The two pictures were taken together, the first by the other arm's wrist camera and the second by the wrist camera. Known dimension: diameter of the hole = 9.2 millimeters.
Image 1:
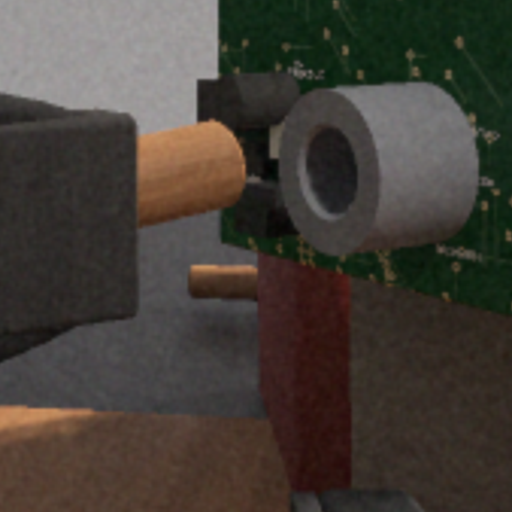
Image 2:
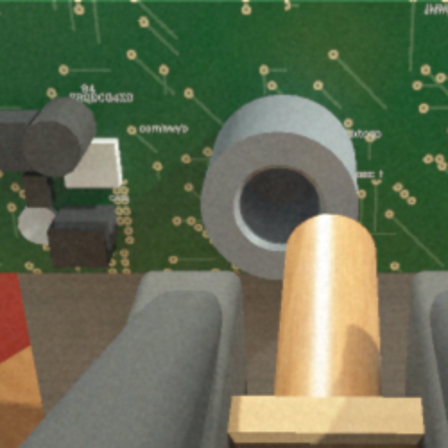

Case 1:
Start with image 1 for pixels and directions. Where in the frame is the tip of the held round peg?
(224, 162)
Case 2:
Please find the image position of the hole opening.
(327, 171)
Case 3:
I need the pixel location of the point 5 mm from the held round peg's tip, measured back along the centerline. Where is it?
(182, 172)
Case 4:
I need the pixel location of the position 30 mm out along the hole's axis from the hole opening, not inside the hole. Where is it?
(84, 195)
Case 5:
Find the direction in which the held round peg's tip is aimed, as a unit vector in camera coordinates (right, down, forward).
[0.86, -0.13, 0.50]
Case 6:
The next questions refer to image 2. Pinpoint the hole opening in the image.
(279, 208)
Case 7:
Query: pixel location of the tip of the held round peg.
(330, 250)
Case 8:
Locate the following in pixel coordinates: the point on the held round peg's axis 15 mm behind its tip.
(328, 343)
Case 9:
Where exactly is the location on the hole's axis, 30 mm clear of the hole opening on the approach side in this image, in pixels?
(266, 342)
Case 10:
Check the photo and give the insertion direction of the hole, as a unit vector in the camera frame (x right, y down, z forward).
[0.00, -0.54, 0.84]
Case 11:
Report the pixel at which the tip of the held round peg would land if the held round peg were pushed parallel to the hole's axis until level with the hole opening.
(330, 184)
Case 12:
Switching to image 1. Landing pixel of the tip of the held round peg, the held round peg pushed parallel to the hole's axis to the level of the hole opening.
(360, 150)
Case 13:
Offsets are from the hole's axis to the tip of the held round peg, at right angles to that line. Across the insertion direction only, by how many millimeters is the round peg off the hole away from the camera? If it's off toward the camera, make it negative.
-6 mm
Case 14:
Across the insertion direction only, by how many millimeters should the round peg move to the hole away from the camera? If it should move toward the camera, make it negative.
+6 mm
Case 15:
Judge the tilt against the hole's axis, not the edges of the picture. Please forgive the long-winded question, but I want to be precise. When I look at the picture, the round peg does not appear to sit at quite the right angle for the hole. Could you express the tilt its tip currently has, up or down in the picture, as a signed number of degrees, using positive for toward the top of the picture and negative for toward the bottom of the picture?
+6°
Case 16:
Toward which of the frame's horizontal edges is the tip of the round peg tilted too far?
Toward the top edge
